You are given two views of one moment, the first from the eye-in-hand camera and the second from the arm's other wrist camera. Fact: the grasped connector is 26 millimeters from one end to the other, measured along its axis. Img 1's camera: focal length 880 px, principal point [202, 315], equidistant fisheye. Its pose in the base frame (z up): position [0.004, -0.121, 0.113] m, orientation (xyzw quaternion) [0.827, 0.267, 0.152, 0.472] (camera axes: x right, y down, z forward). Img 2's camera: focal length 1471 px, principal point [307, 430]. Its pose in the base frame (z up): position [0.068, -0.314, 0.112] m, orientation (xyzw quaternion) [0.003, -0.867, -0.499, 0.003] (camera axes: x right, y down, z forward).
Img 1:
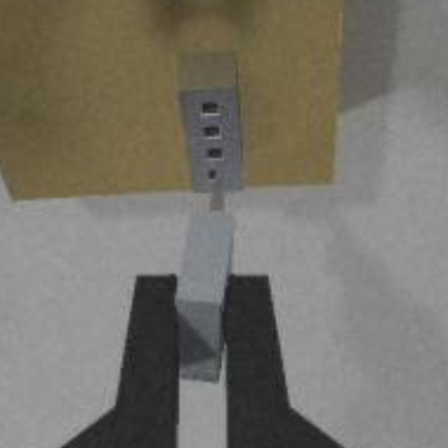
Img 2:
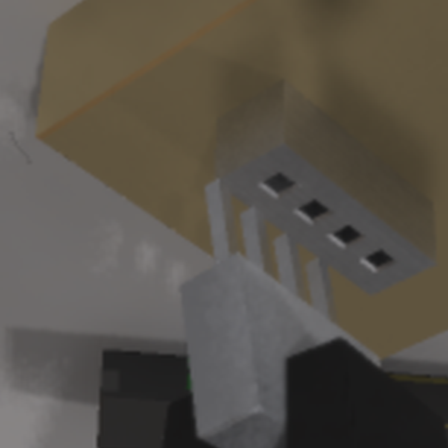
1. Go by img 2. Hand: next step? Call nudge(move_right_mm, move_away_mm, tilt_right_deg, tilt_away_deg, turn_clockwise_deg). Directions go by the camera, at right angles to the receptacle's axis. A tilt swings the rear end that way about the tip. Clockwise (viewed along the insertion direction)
nudge(5.8, 6.0, -8, 2, -5)
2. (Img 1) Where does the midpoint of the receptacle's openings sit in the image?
[213, 144]
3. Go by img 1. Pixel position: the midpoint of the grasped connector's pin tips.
[220, 203]
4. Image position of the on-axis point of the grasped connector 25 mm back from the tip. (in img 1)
[199, 337]
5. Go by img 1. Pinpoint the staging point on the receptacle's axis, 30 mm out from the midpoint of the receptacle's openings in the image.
[214, 314]
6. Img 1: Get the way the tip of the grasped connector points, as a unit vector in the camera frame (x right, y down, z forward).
[0.13, -0.82, 0.55]
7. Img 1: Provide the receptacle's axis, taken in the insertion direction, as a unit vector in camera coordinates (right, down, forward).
[0.00, -0.86, 0.51]
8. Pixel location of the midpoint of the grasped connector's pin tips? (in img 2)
[268, 227]
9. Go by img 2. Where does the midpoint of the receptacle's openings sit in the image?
[330, 224]
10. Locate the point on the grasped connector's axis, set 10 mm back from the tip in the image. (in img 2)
[283, 314]
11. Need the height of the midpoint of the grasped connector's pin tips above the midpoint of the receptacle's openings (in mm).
5.0 mm
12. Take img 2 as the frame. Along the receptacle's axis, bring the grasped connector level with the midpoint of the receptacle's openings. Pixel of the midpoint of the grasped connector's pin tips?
[269, 184]
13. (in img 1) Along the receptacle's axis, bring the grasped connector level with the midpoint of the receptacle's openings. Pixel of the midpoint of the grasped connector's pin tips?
[220, 178]
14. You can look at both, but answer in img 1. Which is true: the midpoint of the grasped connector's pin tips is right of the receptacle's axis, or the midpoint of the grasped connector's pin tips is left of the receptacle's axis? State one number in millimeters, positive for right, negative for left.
1.0
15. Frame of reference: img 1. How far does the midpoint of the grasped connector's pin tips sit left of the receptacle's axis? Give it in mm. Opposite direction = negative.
-1.0
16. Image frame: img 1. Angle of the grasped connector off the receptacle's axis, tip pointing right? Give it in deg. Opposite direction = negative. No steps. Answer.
7
